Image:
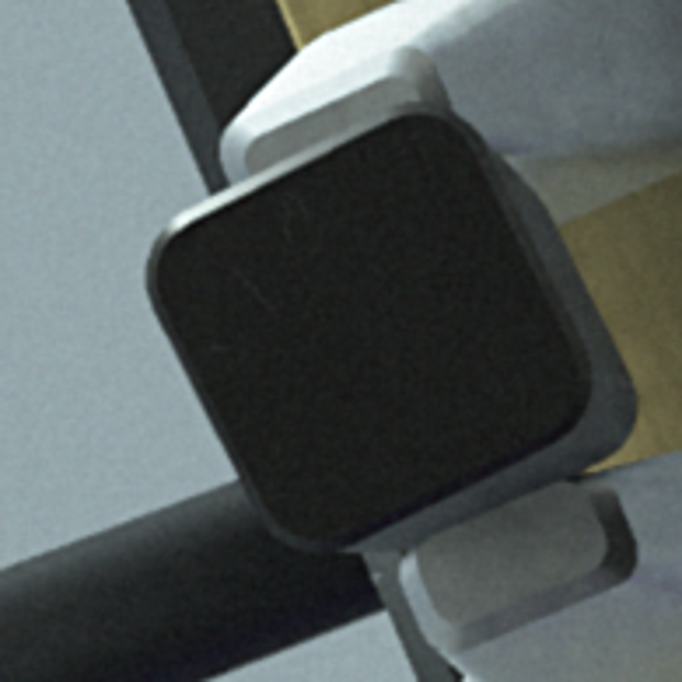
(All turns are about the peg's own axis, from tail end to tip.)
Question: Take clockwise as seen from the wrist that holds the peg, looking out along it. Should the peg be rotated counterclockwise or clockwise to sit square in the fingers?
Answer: counterclockwise

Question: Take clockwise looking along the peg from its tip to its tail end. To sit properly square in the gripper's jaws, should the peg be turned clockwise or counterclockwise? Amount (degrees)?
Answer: clockwise, 4°

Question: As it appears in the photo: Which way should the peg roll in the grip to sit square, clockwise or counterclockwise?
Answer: clockwise
